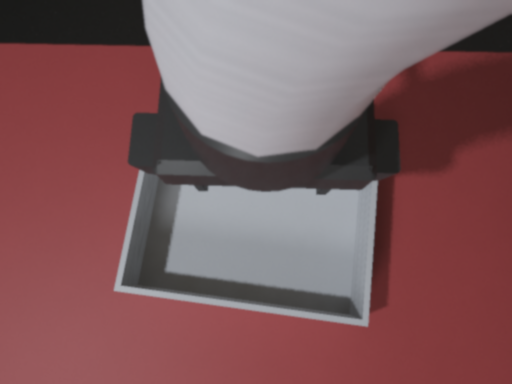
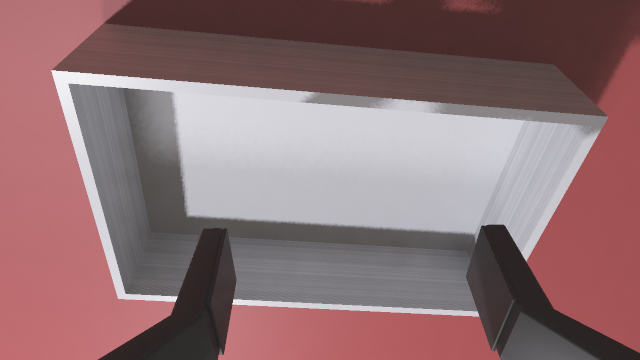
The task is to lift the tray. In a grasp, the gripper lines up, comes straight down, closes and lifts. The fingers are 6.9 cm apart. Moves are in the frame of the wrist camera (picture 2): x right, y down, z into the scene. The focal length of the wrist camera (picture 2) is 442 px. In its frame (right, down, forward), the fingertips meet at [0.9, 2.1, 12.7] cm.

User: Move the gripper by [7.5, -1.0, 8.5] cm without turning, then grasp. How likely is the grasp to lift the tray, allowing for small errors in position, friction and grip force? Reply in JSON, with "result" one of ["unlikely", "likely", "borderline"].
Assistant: {"result": "likely"}
